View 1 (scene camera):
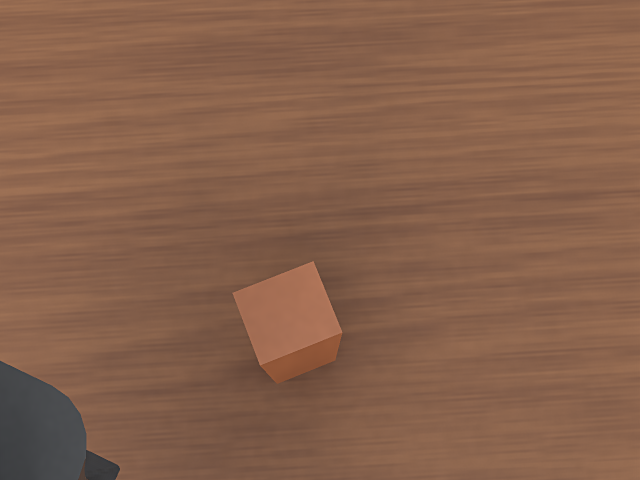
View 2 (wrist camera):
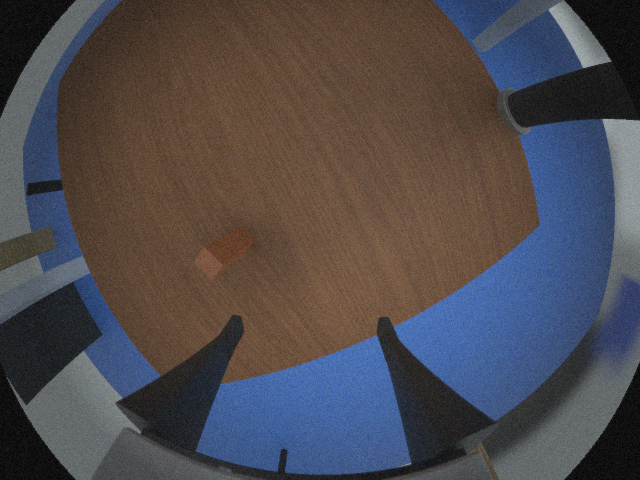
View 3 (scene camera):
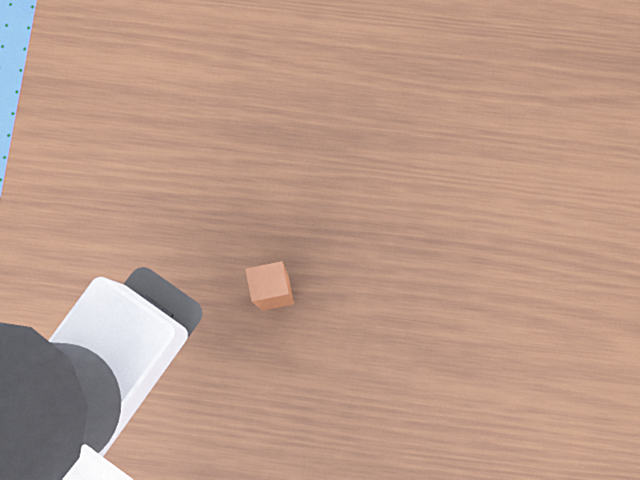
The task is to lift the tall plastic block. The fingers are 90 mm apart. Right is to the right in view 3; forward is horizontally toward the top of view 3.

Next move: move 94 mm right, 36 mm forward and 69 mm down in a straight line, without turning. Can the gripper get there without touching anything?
Yes
